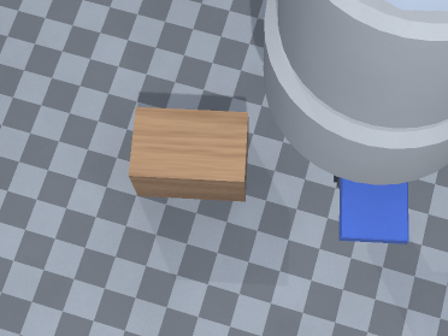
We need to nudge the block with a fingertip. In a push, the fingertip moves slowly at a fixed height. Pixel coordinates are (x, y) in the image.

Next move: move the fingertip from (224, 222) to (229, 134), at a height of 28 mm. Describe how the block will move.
It slides, and turns counterclockwise by about 50° (seen from above).
